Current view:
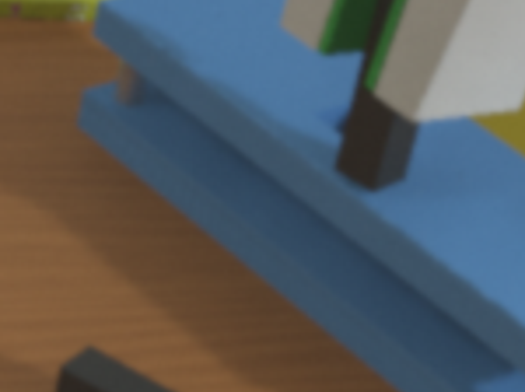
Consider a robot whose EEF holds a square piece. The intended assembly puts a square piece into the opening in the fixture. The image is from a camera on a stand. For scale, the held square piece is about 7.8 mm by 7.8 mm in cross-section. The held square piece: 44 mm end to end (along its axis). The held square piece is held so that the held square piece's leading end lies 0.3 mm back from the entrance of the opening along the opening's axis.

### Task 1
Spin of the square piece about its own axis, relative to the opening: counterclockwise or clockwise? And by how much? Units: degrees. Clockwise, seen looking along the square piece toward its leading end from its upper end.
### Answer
Hard to tell from this view: probably between 4.0° clockwise and 27.0° counterclockwise. I'd look again from closer, or from another side.

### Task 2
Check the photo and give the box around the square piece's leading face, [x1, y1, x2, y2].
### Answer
[332, 157, 404, 194]

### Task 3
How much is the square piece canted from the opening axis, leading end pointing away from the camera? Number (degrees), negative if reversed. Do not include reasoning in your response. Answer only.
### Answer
-2.4

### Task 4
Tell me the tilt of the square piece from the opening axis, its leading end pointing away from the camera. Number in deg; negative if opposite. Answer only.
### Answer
-2.4

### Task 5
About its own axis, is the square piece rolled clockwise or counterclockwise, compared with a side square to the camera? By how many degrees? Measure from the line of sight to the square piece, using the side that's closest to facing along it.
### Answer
Hard to tell from this view: probably between 58.0° clockwise and 26.0° clockwise. I'd look again from closer, or from another side.

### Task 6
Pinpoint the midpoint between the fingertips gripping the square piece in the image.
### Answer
(397, 66)

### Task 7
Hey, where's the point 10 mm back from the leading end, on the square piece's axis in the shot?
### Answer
(383, 120)

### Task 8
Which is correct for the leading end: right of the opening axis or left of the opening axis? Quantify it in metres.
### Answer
Right, 0.004 m

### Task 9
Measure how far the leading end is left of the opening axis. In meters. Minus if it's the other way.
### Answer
-0.004

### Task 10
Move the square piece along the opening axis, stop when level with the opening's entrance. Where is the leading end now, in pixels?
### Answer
(368, 177)

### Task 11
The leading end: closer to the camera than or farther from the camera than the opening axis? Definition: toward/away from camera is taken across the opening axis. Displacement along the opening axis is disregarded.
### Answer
Closer

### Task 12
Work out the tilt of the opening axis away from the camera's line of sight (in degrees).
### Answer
59.3°

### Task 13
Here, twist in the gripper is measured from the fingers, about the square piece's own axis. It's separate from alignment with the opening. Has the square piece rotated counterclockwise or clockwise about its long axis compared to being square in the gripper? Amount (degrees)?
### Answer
Unclear from this view: somewhere between 12.0° clockwise and 20.0° counterclockwise. A closer look or another angle would help.

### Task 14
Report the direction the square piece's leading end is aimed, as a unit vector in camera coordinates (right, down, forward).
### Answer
[-0.10, 0.88, 0.47]

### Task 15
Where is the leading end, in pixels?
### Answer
(368, 175)

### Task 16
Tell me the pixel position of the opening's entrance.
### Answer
(351, 121)

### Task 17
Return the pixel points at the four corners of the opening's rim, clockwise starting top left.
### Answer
(311, 113), (354, 101), (392, 129), (349, 141)
